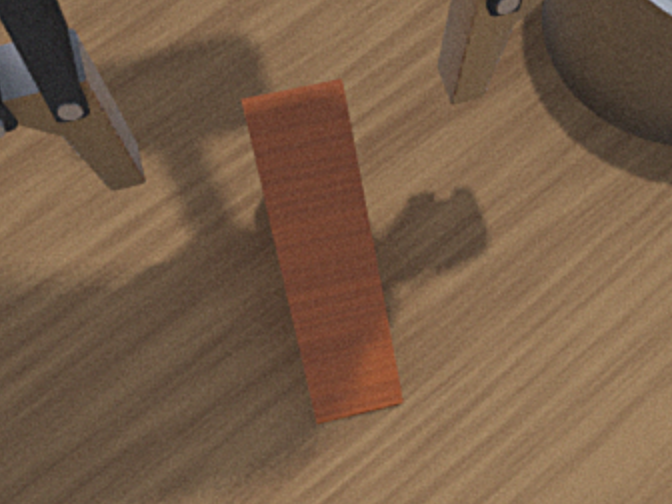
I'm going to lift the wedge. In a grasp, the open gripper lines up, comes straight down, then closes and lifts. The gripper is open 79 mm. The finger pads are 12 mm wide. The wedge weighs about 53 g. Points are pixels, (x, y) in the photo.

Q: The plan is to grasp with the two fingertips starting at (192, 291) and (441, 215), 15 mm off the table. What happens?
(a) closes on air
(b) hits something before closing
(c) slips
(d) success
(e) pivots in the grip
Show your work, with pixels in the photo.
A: Way in: clear.
The fingers overlap it by 21 mm from their tips.
Width at the pads: 27 mm
Once gripped, the pads press on it about 5° from head-on.
Weight: about 53 g
Center of mass: (320, 238), 3 mm horizontally from the middle of where it's gripped
The pads can hold that.
Answer: d
